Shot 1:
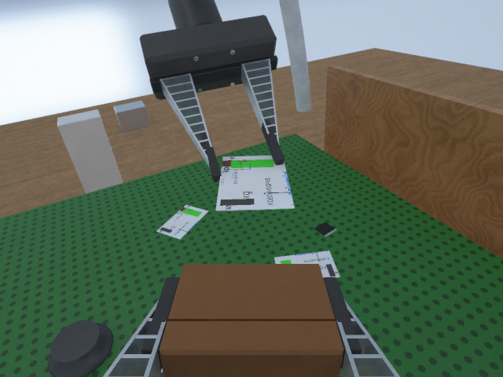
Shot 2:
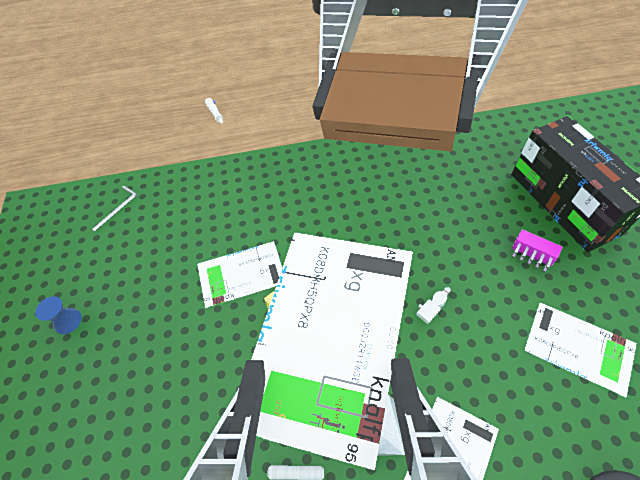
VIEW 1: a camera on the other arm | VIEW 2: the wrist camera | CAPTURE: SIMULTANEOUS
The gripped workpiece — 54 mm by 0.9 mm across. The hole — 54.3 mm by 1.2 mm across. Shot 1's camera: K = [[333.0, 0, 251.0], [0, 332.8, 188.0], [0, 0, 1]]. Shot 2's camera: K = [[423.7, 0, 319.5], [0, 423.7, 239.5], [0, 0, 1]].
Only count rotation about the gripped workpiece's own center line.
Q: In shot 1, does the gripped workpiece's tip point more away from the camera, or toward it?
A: Toward
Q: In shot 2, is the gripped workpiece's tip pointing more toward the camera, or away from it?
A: Away
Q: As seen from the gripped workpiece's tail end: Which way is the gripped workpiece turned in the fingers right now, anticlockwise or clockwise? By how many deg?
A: Anticlockwise, 6°
